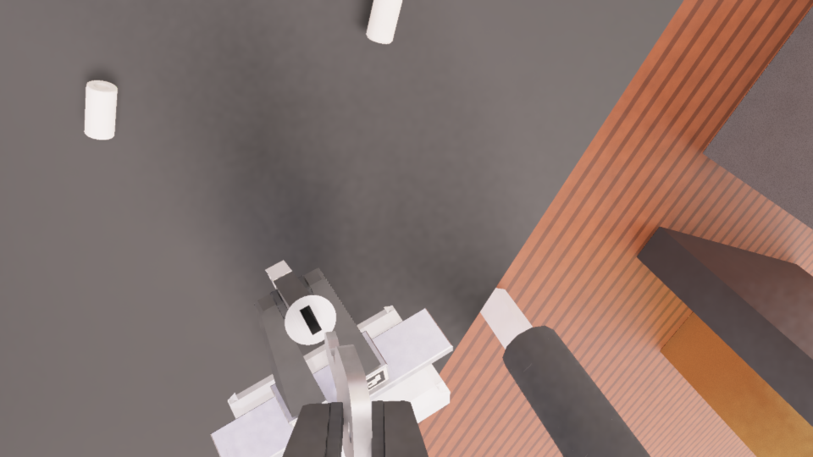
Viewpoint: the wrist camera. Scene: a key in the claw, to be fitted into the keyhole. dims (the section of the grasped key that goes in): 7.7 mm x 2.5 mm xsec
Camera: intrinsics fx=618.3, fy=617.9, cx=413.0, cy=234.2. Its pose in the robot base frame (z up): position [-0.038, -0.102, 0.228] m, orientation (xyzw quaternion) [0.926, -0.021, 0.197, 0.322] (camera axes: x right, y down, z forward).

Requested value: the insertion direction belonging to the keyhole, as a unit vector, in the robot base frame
[0.00, -0.42, -0.91]
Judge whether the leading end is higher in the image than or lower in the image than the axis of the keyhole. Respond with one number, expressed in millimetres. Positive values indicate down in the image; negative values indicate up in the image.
2
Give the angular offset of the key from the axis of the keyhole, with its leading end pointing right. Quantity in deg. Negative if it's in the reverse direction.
8
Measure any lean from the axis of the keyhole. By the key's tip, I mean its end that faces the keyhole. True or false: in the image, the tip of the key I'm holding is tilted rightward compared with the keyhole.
True
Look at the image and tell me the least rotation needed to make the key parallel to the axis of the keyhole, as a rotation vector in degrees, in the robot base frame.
[-2, 7, -3]
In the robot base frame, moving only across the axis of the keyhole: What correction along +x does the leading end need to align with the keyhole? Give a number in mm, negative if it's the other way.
-3
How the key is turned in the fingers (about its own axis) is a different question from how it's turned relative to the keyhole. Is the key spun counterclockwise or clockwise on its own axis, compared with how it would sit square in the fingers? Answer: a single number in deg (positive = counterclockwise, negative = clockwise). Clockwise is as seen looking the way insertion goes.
1
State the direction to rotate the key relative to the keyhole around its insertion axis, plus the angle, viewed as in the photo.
counterclockwise, 22°
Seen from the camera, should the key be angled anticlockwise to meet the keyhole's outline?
Yes
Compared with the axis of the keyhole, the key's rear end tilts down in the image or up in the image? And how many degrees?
3° down
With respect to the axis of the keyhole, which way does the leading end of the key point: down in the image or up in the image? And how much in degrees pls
3° up
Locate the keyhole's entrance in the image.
[310, 320]
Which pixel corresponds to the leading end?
[329, 336]
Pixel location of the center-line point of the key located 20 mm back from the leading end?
[340, 373]
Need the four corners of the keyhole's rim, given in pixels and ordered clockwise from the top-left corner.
[299, 310], [309, 304], [322, 329], [312, 335]
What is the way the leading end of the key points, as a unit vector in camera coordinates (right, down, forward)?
[-0.25, -0.26, 0.93]
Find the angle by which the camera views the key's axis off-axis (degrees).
25
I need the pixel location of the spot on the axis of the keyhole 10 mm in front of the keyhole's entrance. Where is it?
[320, 333]
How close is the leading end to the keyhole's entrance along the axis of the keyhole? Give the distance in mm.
9 mm
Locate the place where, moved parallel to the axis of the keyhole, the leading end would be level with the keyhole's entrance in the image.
[321, 325]
